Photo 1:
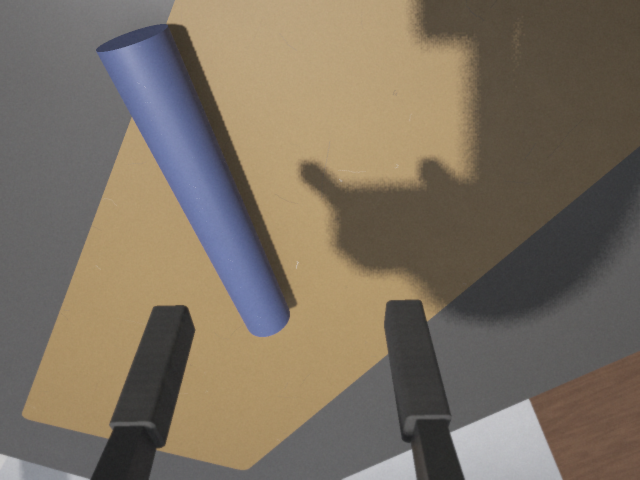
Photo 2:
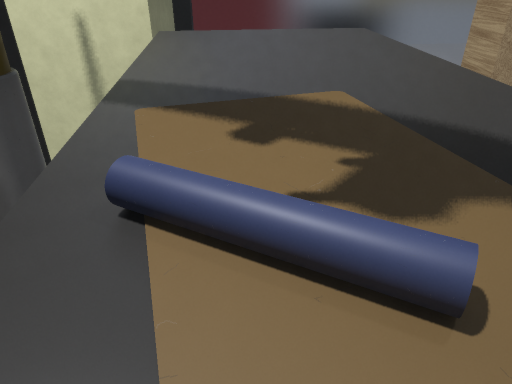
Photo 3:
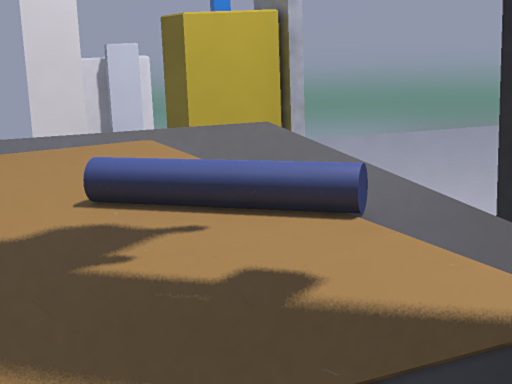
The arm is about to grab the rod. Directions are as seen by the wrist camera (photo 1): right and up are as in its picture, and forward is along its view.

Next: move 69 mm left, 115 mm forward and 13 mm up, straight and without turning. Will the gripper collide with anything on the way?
No

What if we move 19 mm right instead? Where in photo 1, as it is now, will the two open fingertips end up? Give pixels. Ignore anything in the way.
(258, 318) and (451, 313)

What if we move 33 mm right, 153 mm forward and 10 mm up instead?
(315, 259) and (400, 257)
